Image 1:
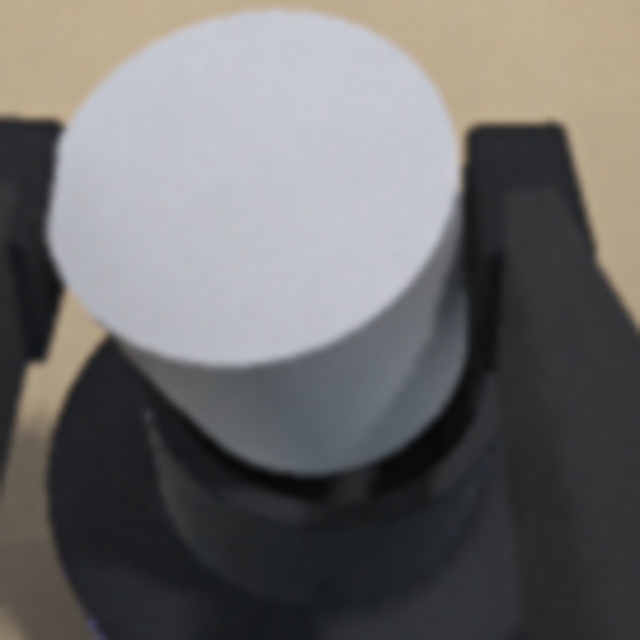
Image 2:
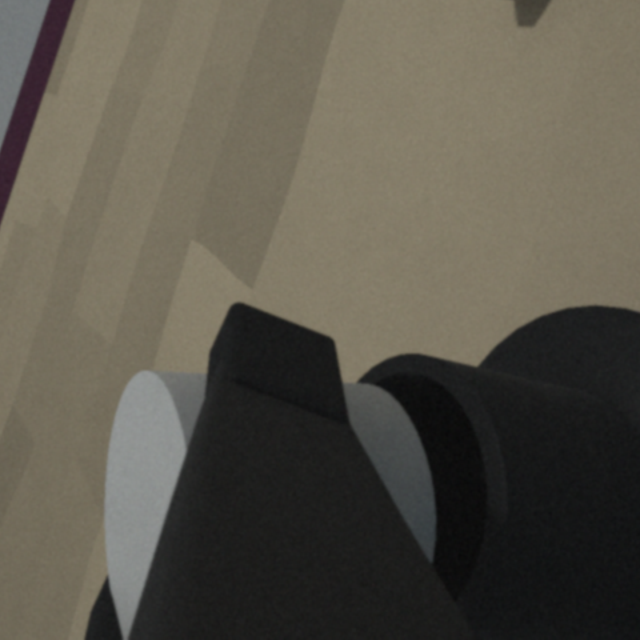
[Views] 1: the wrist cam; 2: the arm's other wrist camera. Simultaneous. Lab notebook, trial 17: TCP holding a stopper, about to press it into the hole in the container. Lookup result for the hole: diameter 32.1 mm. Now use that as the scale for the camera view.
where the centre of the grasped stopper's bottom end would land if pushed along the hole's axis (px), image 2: [394, 497]

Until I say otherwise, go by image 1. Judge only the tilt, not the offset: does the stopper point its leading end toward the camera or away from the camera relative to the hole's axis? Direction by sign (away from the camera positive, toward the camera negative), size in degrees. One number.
1.1

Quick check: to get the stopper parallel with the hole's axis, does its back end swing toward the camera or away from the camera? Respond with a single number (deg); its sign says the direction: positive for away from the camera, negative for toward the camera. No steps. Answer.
1.1
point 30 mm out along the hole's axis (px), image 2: [209, 467]
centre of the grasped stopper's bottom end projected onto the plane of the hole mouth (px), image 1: [317, 354]
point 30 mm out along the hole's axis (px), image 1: [341, 210]
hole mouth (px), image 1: [327, 355]
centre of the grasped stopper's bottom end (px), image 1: [318, 337]
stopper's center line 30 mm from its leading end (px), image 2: [158, 513]
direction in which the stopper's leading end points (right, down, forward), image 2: [0.90, 0.10, 0.41]
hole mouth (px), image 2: [398, 492]

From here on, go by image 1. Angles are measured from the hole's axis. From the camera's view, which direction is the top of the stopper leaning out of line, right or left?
Left

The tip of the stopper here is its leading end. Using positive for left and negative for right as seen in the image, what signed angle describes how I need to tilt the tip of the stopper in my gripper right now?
12.1°
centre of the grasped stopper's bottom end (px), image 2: [370, 494]
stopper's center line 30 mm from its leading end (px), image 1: [251, 186]

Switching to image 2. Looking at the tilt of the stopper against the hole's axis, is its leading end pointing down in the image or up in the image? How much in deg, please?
up, 9.6°

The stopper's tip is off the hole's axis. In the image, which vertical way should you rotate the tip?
Down
